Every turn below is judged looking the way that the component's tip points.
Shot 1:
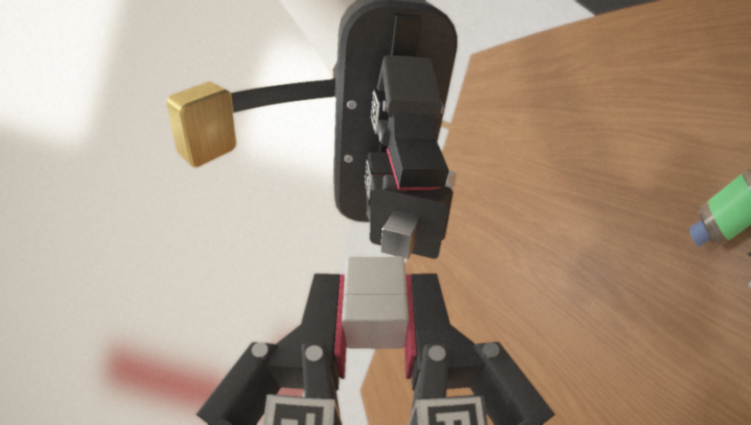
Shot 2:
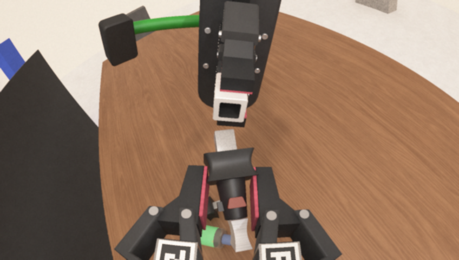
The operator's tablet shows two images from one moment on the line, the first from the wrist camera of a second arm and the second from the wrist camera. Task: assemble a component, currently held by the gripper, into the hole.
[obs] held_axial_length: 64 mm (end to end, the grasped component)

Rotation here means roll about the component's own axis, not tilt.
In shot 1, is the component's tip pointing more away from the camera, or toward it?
Toward
